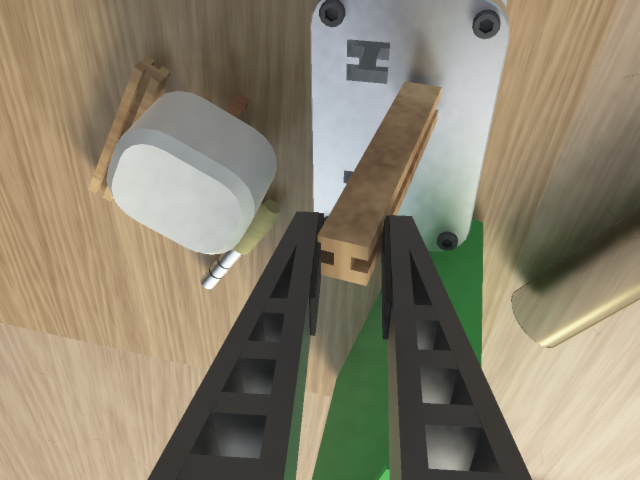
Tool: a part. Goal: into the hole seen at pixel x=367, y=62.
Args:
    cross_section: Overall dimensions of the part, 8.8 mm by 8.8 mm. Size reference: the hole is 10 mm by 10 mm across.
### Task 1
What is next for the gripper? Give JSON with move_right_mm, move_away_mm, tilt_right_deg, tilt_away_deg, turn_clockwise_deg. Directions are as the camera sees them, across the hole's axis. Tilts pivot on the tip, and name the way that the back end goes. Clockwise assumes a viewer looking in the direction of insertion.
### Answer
{"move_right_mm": -14.8, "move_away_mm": -4.5, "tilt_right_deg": 7, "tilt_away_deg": -3, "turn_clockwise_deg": 0}
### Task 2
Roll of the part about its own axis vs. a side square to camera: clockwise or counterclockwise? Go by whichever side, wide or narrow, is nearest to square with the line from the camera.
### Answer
counterclockwise
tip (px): [421, 101]
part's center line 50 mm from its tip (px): [357, 230]
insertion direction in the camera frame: [0.21, -0.64, 0.74]
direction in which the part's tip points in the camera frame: [0.34, -0.63, 0.70]
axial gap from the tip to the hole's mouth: 3 mm
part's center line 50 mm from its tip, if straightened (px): [395, 230]
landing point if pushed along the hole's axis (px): [422, 96]
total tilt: 8°
